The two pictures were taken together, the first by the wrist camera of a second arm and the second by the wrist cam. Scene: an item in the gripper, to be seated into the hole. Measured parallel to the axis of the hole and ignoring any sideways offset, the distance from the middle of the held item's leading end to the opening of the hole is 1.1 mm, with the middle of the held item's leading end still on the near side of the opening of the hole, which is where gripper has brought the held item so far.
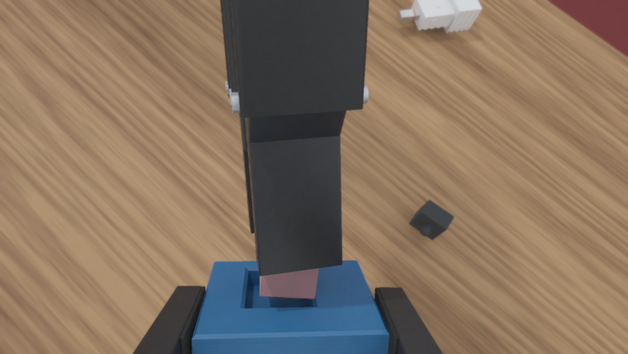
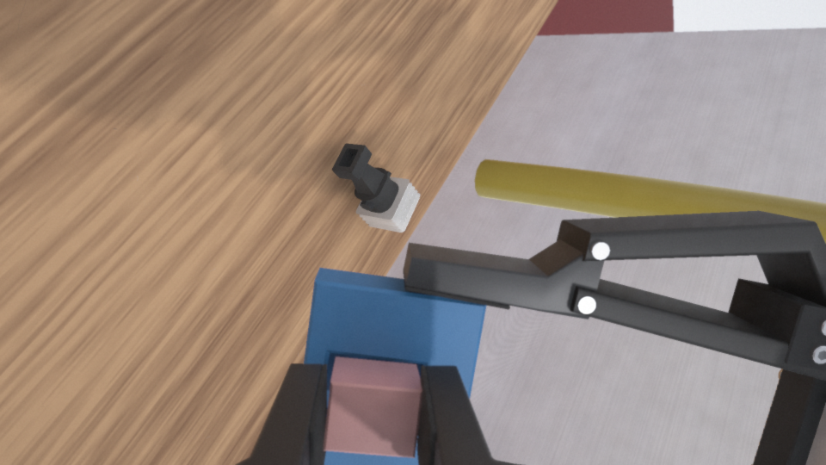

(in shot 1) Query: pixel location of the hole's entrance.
[278, 285]

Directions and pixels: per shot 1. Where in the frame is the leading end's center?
[285, 282]

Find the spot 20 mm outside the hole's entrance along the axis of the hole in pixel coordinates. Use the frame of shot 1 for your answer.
[279, 227]

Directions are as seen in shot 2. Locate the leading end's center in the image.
[372, 389]

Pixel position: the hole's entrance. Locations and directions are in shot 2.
[371, 395]

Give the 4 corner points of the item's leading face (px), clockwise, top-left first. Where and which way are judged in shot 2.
[337, 358], [413, 365], [407, 420], [331, 414]

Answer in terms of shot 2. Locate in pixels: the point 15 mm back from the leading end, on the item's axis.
[373, 410]

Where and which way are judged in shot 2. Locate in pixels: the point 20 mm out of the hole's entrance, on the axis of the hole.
[370, 431]

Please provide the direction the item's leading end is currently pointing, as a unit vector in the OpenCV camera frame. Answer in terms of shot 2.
[-0.07, -0.07, 0.99]

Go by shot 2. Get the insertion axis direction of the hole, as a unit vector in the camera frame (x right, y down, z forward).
[-0.06, -0.16, 0.98]

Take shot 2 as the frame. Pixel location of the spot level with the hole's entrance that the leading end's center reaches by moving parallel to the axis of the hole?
[372, 388]

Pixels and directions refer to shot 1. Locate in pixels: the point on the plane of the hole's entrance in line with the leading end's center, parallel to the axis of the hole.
[285, 285]

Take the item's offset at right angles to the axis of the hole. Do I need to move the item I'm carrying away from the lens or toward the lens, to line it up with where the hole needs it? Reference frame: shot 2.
I need to move it away from the lens.

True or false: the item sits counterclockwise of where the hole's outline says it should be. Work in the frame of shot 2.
True.

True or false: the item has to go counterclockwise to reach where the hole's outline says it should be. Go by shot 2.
False.

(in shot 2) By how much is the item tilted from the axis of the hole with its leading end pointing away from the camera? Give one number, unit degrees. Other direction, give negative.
5

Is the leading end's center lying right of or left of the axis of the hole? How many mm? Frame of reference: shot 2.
0 mm

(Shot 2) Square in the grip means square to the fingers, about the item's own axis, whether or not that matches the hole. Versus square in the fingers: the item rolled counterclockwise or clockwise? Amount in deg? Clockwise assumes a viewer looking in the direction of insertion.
clockwise, 5 degrees

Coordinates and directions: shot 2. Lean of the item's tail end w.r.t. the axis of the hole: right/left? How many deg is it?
0 degrees

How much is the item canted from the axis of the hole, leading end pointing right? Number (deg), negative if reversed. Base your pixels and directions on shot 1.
-5

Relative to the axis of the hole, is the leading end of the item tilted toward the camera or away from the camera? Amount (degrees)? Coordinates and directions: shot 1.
0 degrees
